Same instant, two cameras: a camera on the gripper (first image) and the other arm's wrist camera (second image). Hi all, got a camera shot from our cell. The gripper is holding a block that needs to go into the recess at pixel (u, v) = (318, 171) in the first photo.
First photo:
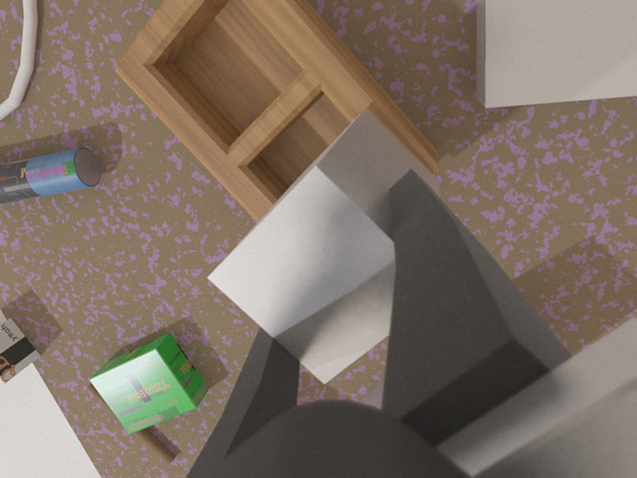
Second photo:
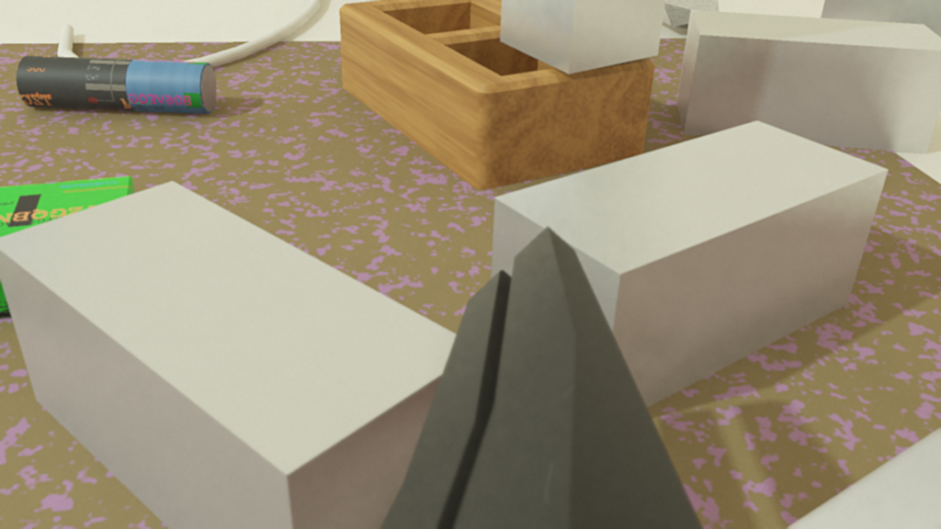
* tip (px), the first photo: (366, 179)
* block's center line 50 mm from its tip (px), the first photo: (345, 228)
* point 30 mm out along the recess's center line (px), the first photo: (299, 192)
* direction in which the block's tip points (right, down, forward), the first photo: [0.20, -0.37, 0.91]
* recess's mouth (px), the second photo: (523, 48)
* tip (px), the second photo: (577, 48)
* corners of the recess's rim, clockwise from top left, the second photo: (439, 39), (540, 27), (611, 57), (503, 73)
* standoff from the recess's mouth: 2 mm
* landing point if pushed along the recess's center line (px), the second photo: (577, 54)
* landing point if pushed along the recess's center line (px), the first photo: (367, 178)
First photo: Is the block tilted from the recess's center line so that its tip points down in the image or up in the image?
up
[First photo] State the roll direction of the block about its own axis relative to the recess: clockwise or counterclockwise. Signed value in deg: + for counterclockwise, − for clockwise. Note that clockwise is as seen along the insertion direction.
3
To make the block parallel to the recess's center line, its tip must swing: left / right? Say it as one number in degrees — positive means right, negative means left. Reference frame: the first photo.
0
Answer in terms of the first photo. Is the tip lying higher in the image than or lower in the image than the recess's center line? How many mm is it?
lower, 2 mm
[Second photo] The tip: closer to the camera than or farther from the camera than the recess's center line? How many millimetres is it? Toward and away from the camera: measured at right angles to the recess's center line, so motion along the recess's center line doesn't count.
closer, 4 mm
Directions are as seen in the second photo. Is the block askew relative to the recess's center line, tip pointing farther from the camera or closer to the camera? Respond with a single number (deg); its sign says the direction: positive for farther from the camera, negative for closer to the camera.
2
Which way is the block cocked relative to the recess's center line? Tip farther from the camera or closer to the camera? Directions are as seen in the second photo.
farther
